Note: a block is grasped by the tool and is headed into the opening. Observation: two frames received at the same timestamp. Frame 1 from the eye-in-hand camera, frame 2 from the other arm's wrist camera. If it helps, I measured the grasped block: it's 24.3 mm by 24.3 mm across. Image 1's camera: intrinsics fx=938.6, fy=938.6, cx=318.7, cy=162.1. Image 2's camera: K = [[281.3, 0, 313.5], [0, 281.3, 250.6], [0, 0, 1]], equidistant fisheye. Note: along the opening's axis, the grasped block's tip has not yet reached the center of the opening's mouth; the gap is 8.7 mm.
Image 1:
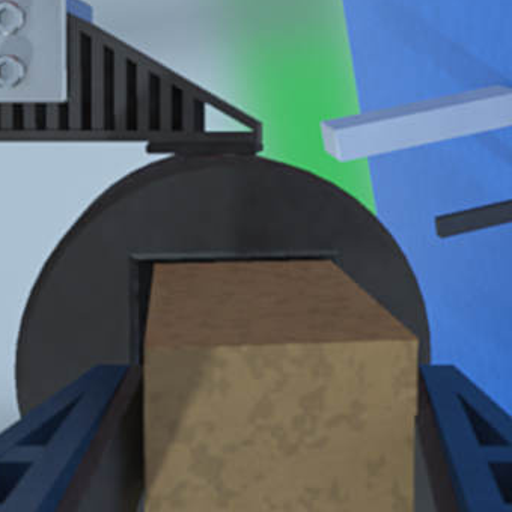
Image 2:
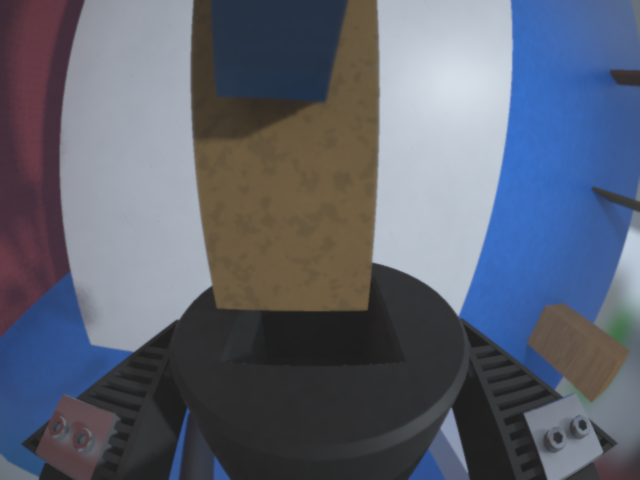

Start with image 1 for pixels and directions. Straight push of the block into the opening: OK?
Not yet. Shift the block 3 mm toward the bottom of the picture. Then slide it straight in.
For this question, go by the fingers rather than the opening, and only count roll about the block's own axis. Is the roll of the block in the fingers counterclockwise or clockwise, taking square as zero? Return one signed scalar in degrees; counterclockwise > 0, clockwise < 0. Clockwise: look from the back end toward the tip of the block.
0
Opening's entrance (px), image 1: [237, 357]
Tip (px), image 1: [243, 349]
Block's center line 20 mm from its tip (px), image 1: [256, 389]
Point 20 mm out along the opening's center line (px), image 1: [251, 395]
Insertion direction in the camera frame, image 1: [-0.17, -0.04, 0.98]
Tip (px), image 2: [295, 274]
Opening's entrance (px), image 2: [313, 311]
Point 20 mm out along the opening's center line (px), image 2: [311, 218]
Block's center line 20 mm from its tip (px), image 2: [292, 170]
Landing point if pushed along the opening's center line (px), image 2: [297, 311]
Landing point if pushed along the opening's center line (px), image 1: [238, 335]
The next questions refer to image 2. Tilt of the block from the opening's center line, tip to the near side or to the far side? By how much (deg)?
1 deg to the far side
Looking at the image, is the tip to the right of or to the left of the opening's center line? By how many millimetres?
3 mm left
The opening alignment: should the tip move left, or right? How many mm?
3 mm right
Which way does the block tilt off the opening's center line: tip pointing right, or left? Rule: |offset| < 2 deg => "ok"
ok
